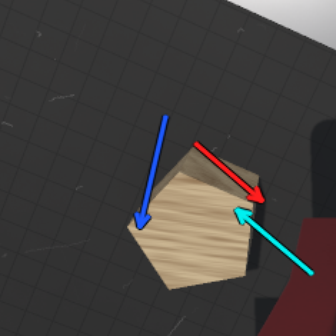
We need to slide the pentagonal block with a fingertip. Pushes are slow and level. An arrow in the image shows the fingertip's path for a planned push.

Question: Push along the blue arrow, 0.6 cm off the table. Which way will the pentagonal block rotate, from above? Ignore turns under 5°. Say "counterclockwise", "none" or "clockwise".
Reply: counterclockwise
